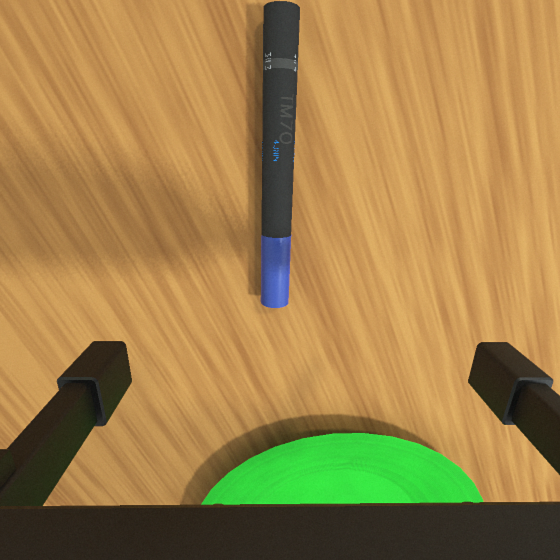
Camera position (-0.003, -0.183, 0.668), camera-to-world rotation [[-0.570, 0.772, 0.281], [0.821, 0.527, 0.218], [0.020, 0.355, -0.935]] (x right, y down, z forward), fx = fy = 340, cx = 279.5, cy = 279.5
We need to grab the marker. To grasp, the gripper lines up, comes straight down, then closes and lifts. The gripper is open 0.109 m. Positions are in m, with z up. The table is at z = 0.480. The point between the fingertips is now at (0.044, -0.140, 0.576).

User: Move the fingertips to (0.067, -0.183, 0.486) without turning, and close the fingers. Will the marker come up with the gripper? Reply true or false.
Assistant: true

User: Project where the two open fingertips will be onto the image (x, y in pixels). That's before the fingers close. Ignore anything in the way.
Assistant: (103, 260) and (300, 262)

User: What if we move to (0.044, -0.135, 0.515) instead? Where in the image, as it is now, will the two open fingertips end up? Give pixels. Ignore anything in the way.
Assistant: (189, 294) and (410, 295)

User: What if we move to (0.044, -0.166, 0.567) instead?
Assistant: (66, 306) and (399, 308)

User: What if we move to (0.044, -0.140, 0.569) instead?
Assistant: (138, 349) and (459, 349)

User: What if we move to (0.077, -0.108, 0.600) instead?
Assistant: (147, 538) and (508, 534)

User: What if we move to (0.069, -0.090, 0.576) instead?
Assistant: (222, 476) and (513, 474)

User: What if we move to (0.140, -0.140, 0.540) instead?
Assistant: (72, 456) and (291, 455)

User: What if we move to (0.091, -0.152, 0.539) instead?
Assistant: (91, 374) and (332, 375)
